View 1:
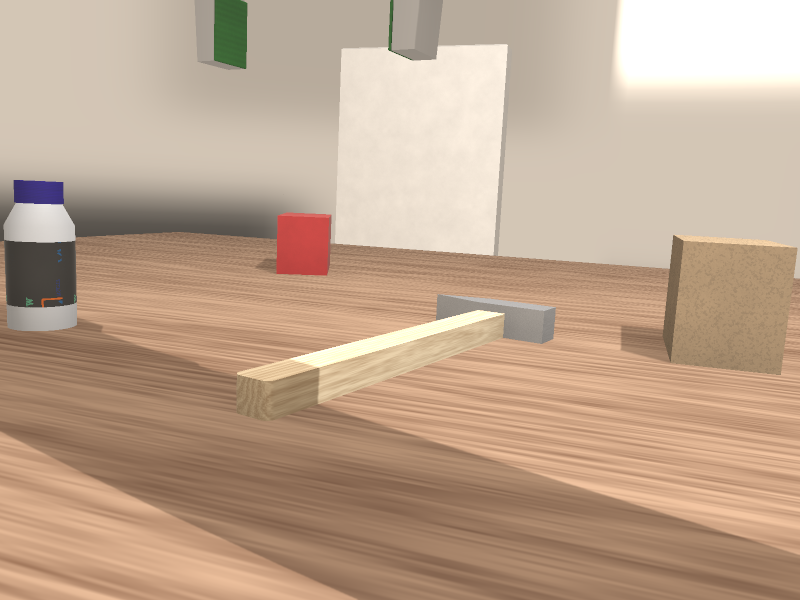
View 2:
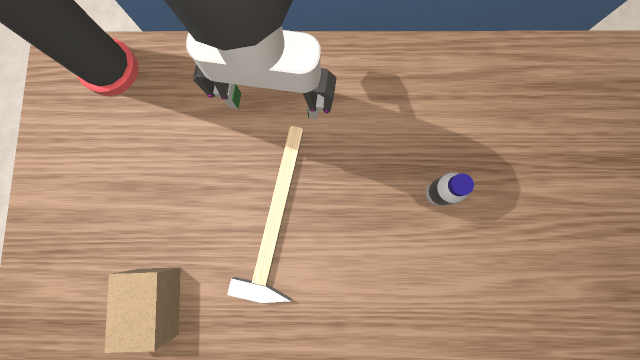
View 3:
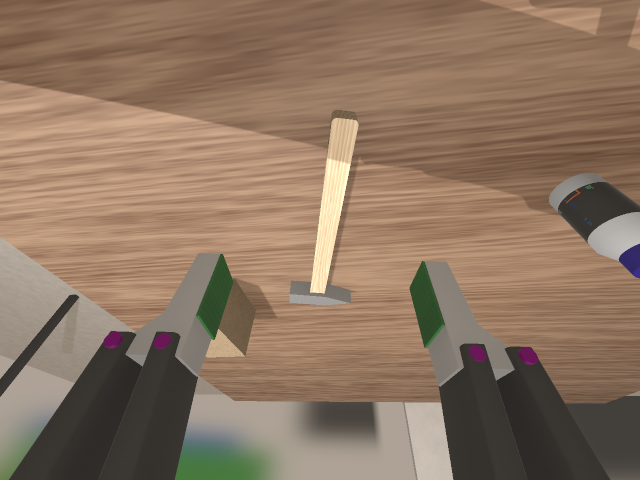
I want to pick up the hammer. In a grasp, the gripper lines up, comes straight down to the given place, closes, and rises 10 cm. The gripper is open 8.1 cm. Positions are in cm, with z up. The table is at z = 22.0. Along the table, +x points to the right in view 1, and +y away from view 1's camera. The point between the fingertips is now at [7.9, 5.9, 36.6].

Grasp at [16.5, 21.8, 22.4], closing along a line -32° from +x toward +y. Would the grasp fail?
No
